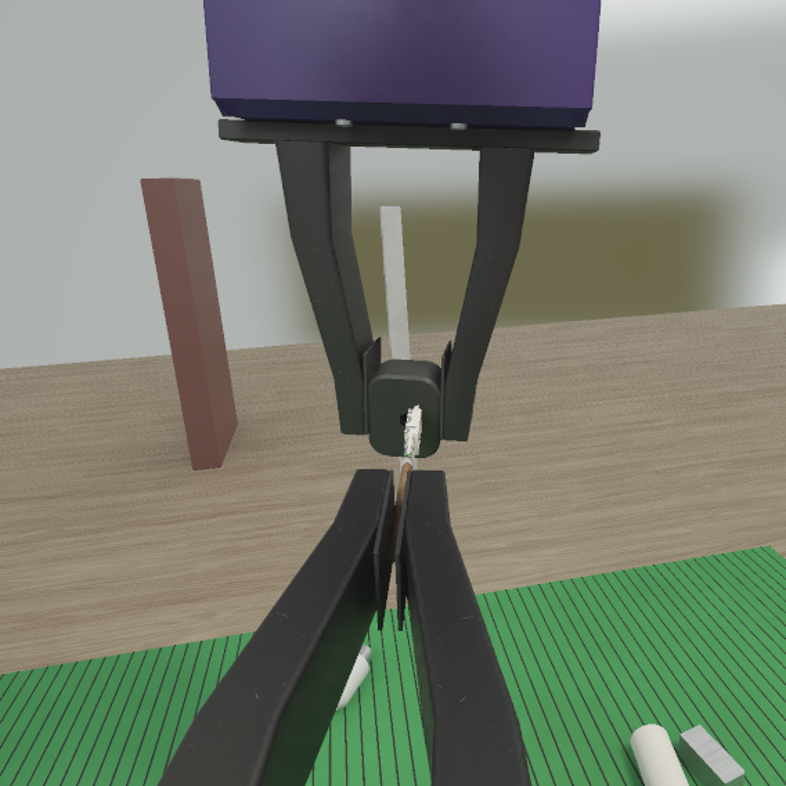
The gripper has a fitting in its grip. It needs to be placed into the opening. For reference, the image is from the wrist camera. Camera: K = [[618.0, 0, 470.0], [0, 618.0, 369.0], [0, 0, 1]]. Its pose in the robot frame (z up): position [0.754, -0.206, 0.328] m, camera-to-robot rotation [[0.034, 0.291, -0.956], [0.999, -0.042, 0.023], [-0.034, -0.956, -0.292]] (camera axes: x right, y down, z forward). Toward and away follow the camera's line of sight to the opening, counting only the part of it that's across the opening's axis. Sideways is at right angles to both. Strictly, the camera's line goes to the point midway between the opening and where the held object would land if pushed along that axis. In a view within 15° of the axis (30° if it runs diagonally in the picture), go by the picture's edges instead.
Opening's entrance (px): (403, 420)
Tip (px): (416, 410)
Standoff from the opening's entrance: 2.6 mm
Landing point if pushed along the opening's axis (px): (417, 407)
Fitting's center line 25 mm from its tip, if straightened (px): (403, 446)
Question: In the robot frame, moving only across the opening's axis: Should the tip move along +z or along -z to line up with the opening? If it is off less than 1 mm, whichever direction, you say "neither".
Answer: -z
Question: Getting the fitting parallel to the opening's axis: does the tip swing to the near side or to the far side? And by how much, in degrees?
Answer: 3.3 degrees to the far side
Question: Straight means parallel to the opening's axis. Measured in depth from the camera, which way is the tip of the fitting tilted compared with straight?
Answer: Toward the camera
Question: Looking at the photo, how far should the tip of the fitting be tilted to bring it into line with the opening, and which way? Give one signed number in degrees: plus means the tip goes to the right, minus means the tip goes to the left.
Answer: 6.1°
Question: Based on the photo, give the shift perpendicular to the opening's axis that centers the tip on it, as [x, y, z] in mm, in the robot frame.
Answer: [-1.0, -5.3, -5.0]
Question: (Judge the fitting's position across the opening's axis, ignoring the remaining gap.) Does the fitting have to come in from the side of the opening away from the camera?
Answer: No
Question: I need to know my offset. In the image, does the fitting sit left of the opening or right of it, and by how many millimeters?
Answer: Right of it, 2.9 mm
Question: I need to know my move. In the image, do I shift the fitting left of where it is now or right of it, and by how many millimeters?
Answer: Left of it, 2.9 mm
